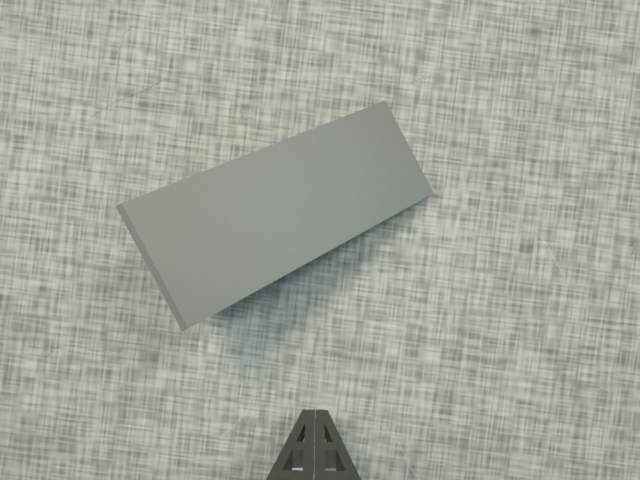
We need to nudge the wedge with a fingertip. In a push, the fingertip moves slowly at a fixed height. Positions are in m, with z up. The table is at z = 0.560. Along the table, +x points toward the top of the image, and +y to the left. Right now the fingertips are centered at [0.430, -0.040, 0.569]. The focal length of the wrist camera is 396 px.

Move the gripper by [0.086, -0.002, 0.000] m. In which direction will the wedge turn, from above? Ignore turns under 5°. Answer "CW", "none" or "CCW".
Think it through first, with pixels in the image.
The push goes from [315, 414] to [319, 185].
In the image, it goes mostly up.
The center of mass is at [266, 218].
The push's line passes right of the center of mass.
Pushing up, right of the center of mass, turns it counterclockwise.
Answer: CCW

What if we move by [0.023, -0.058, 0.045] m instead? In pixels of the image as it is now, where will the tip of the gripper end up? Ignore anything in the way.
[534, 403]

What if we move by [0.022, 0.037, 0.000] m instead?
[216, 356]

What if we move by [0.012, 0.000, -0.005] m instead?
[315, 377]
